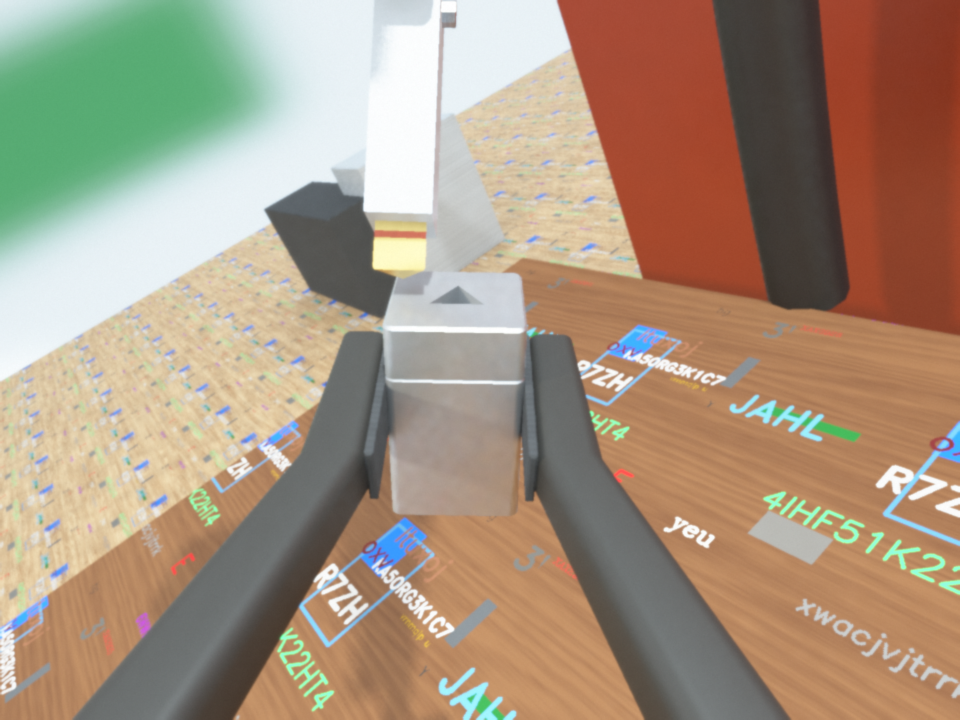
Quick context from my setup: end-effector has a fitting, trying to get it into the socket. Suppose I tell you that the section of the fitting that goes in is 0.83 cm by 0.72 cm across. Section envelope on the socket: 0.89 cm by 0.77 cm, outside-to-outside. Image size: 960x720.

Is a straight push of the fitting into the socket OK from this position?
Not yet. Tilt the fitting's back end 3 degrees to the left and 34 degrees toward the viewer, pivoting on its tip. Move the fitting 9 mm to the right and 2 mm toward the viewer. Then push it straight in.
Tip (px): [400, 272]
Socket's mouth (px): [457, 297]
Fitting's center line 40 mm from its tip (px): [410, 41]
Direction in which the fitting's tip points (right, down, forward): [-0.03, 0.99, -0.10]
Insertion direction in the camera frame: [-0.02, 0.88, 0.48]
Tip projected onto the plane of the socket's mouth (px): [401, 294]
